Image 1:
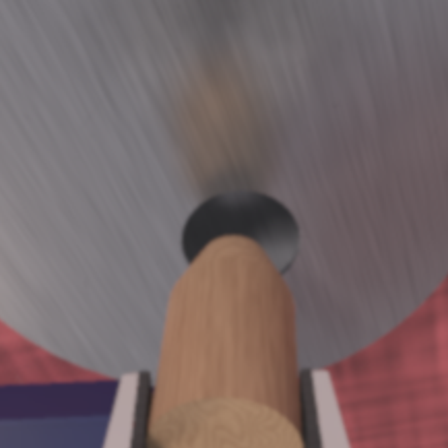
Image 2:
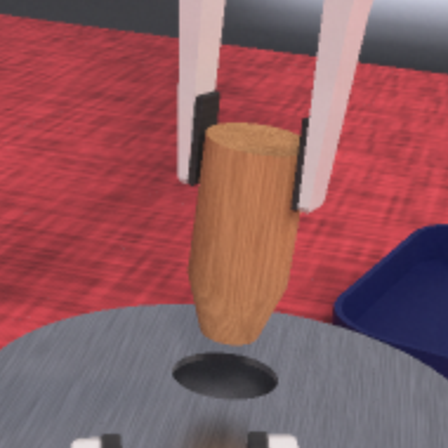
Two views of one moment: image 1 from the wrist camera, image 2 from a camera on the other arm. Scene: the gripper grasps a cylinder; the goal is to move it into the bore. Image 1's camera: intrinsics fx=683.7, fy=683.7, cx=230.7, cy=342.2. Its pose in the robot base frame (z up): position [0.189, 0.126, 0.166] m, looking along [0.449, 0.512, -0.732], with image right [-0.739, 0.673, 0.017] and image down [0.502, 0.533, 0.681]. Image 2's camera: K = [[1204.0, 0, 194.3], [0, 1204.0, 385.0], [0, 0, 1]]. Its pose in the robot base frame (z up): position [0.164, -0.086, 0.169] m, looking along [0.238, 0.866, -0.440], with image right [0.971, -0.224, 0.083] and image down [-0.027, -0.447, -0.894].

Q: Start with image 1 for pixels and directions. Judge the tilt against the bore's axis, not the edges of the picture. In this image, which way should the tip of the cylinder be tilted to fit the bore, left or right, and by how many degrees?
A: Left, 3 degrees
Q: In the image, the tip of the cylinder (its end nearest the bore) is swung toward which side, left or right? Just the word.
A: right
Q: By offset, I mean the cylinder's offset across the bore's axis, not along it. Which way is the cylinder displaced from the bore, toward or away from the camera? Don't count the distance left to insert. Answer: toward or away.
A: toward
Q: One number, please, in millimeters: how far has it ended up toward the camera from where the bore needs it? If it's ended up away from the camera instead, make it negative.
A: +4.6 mm
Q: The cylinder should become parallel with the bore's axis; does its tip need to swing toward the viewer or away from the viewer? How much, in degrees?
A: 1 deg toward
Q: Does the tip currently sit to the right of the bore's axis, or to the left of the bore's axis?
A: Left
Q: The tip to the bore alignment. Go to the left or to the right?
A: Right
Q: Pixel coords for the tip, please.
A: (234, 265)
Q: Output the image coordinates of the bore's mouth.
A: (240, 243)
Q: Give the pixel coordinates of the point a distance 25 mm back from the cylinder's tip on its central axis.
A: (230, 339)
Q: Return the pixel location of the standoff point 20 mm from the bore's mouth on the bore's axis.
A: (243, 294)
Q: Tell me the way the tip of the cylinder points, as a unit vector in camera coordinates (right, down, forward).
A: [0.03, -0.68, 0.74]
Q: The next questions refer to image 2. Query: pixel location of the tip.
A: (229, 331)
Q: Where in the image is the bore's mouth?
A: (225, 375)
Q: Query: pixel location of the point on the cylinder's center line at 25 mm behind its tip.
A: (242, 244)
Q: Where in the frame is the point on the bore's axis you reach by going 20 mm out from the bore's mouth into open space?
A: (232, 308)
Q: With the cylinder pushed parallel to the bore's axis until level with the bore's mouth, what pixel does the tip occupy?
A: (223, 383)
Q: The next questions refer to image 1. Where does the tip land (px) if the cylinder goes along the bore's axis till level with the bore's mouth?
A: (232, 227)
